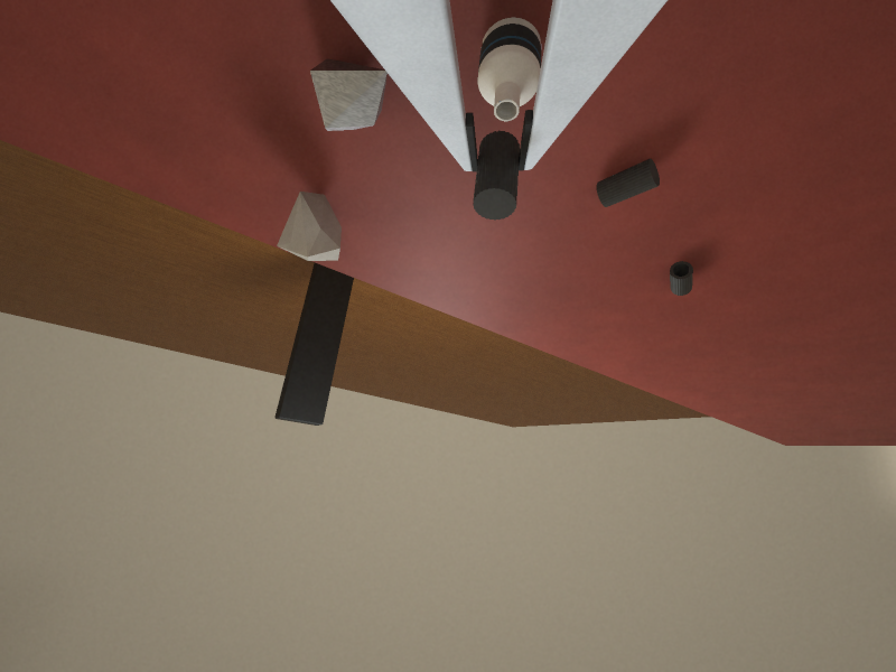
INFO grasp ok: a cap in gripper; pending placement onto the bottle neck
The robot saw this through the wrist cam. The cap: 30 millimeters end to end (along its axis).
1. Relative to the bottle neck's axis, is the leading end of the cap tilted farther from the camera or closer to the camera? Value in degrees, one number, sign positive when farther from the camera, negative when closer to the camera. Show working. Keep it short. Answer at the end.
Leading end at [499, 148]
30 mm back along its center line: [494, 204]
If it were straight, that would be at [494, 209]
The difference has a component of 4.9 px closer to the camera
At about 1.72 px/mm, that's 4.9 / 1.72 = 2.8 mm
Its tail end leans asin(2.8 / 30) = 5° that way, so its leading end points farther from the camera
Answer: 5
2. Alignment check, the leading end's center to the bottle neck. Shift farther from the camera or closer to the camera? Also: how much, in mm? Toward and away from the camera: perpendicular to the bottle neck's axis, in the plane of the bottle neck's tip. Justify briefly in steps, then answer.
Leading end at [499, 148], bottle neck at [506, 111]
Gap along the axis ≈ 17.5 mm
Pushed straight on, it lands at [501, 116]
Its miss has a component of 5.7 px farther from the camera
Scale that way ≈ 2.07 px/mm
Offset = 5.7 / 2.07 = 2.8 mm
Answer: closer, 2.8 mm
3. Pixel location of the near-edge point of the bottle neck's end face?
[507, 99]
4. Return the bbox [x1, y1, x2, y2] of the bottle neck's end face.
[493, 99, 519, 121]
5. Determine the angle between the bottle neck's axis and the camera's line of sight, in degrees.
40°
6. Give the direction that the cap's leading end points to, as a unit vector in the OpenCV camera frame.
[0.11, -0.89, 0.44]
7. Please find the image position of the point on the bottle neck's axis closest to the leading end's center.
[504, 143]
